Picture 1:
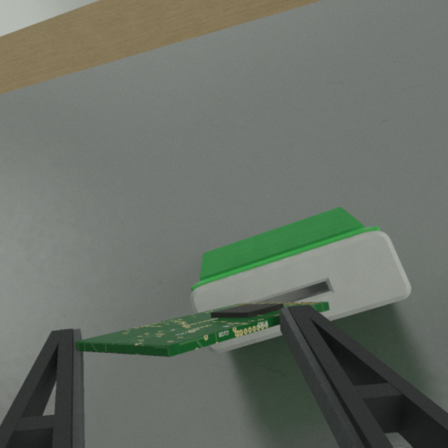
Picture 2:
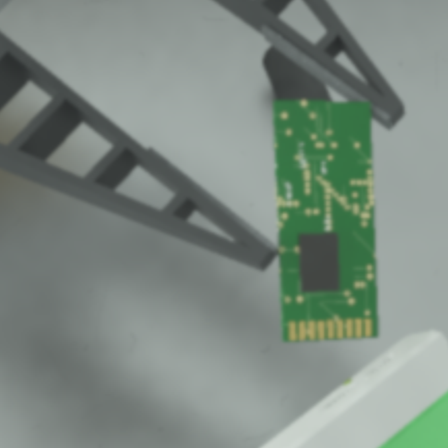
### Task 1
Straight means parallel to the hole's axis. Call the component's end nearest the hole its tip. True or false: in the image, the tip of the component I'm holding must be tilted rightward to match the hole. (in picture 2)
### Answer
True

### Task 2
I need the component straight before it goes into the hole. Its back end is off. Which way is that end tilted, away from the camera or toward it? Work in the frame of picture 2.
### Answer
Away from the camera.

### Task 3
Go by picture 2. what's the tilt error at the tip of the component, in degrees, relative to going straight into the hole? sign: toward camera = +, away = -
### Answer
+7°
